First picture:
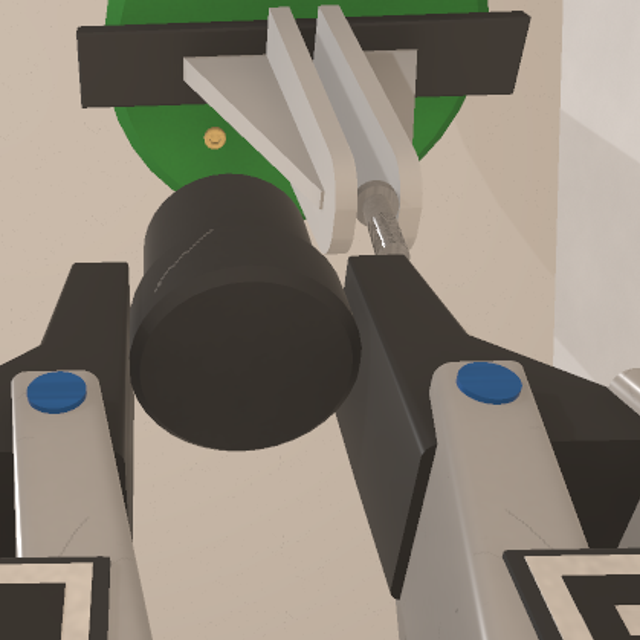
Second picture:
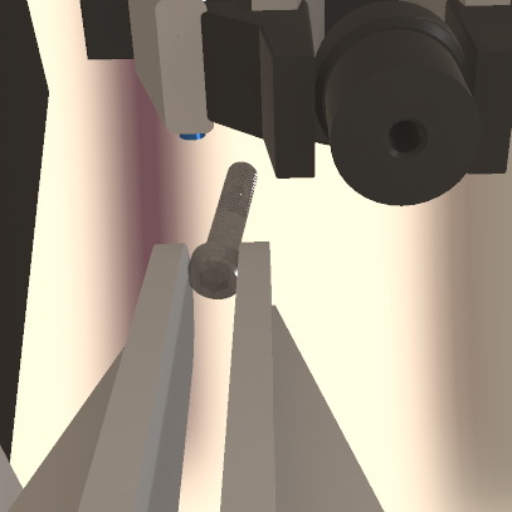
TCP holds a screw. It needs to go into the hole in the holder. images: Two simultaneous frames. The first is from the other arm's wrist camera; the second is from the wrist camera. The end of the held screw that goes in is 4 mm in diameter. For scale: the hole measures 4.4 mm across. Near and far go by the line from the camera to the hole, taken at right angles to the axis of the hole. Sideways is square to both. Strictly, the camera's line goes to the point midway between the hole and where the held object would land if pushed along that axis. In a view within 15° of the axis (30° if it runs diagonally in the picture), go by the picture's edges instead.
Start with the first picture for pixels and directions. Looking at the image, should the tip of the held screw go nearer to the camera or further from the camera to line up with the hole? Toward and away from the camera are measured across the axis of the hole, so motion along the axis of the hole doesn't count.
Nearer
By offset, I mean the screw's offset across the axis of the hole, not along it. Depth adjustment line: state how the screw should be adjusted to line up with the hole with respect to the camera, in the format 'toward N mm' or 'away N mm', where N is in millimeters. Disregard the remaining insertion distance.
toward 10.4 mm
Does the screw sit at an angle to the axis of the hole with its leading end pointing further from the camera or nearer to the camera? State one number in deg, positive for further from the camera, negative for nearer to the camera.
-9
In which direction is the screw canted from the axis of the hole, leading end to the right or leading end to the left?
Left
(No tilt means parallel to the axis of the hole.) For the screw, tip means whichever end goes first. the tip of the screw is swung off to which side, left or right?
left
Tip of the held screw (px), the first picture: [393, 258]
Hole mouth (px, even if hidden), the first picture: [225, 249]
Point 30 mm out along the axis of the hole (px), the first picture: [208, 150]
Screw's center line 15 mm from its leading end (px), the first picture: [379, 216]
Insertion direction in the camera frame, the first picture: [-0.01, 0.59, -0.81]
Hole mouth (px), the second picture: [405, 138]
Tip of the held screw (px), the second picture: [242, 174]
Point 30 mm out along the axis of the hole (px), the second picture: [440, 256]
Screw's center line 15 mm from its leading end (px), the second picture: [223, 243]
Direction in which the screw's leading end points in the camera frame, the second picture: [0.11, -0.63, 0.76]
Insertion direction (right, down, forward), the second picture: [-0.01, -0.54, 0.84]
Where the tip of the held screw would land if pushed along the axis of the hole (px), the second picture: [243, 165]
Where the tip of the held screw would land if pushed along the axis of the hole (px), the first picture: [398, 269]
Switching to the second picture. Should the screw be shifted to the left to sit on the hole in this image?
No
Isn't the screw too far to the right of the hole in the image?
No
